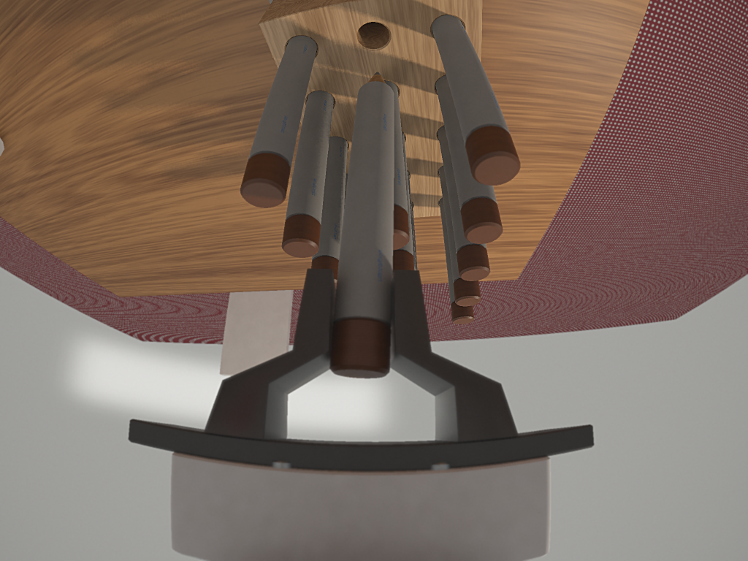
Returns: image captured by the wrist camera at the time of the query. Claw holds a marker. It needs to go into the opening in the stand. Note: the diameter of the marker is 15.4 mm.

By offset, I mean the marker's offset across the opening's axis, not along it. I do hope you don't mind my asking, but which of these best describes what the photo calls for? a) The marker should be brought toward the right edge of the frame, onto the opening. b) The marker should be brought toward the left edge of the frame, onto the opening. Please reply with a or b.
b
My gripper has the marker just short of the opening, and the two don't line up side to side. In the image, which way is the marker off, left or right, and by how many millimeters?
Right, 2 mm
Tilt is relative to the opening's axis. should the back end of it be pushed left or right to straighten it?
right
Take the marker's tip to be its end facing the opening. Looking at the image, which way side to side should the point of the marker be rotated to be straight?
Left
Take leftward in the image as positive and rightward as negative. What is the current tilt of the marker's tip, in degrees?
-3°
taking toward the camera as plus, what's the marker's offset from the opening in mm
-10 mm
